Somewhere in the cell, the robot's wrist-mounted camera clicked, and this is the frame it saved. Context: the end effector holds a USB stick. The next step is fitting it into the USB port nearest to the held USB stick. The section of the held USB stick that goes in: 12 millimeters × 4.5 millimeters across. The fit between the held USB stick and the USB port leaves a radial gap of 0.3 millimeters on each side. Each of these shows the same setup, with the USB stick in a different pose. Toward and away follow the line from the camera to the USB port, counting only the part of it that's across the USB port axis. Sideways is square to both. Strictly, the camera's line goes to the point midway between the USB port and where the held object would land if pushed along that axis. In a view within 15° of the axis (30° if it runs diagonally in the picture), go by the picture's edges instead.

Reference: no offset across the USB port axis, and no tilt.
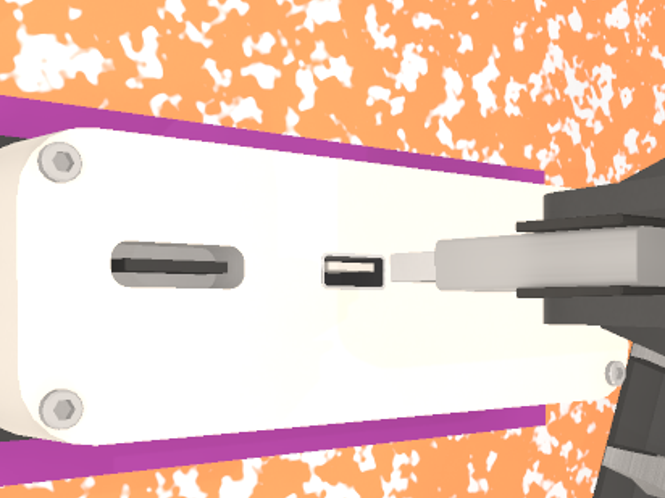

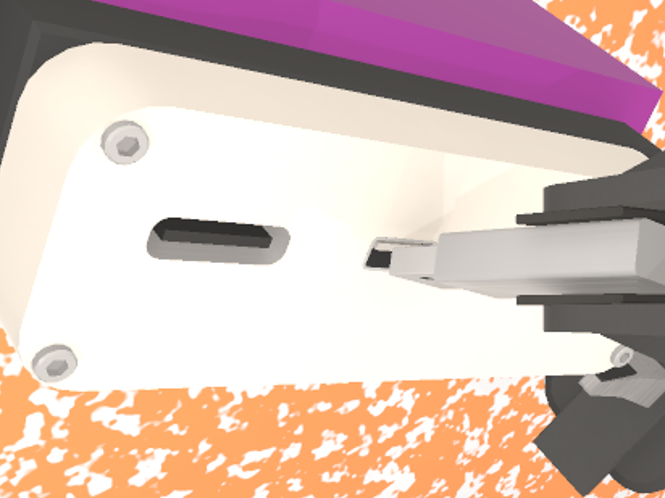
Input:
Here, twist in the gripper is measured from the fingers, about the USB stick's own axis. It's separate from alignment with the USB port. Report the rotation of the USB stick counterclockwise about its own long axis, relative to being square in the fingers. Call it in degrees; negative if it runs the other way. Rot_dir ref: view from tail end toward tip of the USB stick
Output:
-10
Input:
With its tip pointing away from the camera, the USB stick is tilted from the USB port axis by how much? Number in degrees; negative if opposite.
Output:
+19
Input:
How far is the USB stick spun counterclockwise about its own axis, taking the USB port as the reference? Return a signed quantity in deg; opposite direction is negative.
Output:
-10
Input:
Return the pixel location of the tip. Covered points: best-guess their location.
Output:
(418, 269)
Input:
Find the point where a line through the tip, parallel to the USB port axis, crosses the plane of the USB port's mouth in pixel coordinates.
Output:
(406, 257)
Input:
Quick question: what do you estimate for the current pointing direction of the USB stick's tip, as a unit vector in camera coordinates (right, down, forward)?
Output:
[-0.75, 0.00, 0.66]
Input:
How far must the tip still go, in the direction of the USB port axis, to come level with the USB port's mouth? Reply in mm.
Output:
3.4 mm

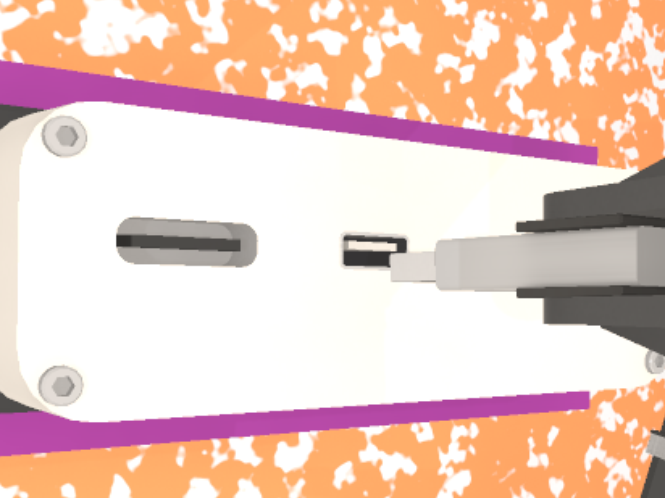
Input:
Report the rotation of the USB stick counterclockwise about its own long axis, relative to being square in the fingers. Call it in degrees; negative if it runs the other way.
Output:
0
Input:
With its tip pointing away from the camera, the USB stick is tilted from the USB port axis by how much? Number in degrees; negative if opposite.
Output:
-5
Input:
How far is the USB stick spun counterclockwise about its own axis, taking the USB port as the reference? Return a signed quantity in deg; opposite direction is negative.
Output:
0
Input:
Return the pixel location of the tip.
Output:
(418, 268)
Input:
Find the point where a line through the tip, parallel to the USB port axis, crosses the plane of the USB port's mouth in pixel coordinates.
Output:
(382, 267)
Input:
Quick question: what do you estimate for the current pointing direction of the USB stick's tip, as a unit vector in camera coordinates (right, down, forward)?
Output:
[-0.75, 0.00, 0.66]
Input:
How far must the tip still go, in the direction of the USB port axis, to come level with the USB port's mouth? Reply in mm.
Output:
10.3 mm
